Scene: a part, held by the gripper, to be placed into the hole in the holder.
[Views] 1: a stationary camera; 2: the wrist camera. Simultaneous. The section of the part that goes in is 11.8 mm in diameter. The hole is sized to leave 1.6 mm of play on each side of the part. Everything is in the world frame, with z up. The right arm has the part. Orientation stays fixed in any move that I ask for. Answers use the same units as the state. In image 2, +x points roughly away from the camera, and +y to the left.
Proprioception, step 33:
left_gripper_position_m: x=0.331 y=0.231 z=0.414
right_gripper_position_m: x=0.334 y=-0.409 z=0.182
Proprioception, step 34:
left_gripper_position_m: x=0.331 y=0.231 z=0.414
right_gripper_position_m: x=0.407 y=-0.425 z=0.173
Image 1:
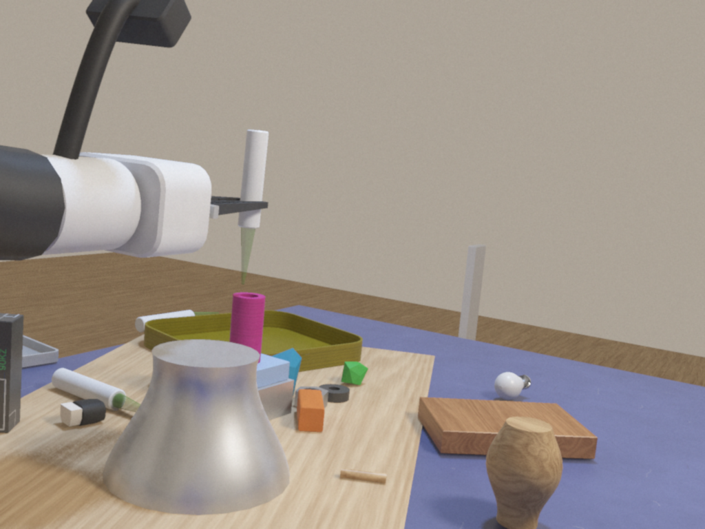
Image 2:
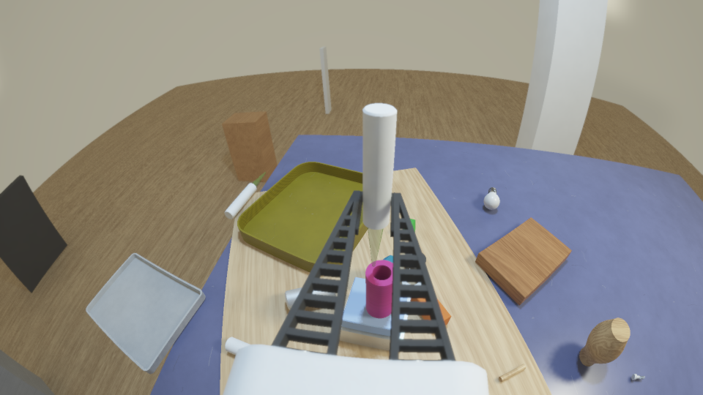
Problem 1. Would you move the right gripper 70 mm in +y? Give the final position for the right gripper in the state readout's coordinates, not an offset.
x=0.407 y=-0.355 z=0.173

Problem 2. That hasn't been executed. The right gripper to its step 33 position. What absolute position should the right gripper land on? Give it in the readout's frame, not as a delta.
x=0.334 y=-0.409 z=0.182
